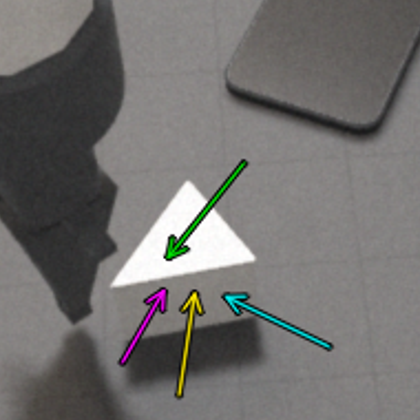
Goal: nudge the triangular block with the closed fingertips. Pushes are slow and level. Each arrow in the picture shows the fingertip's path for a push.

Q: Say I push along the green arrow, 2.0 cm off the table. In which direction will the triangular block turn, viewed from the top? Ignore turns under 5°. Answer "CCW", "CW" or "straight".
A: CCW
